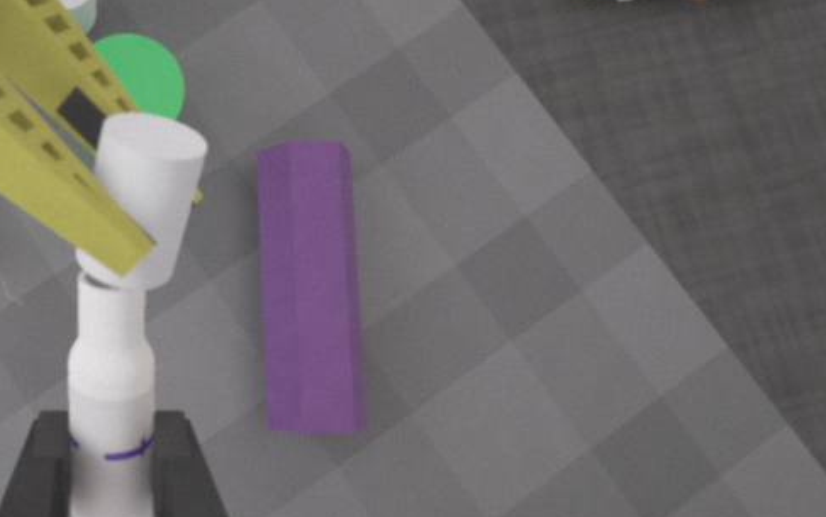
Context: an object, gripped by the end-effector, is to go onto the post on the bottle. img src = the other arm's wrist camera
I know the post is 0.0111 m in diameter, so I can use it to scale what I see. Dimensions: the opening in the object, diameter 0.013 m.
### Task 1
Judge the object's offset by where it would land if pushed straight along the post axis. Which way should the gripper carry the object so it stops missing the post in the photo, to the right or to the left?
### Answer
It should carry it to the left.

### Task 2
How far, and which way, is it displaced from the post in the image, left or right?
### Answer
2 mm right

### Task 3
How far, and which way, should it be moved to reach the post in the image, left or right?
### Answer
2 mm left

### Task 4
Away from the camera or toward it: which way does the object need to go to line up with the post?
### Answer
away

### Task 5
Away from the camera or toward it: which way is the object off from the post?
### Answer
toward

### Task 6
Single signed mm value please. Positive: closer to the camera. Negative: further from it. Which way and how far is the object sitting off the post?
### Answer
1

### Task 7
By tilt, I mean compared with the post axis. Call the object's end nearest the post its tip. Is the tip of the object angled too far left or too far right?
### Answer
Too far left

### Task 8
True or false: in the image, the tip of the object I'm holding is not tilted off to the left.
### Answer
False

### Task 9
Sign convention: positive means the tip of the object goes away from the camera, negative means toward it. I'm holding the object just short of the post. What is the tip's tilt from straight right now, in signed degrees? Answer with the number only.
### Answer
6

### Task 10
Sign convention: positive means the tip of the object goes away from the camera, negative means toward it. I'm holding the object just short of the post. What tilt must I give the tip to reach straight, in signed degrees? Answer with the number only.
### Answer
-6

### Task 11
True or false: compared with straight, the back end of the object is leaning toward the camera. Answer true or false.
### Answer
true
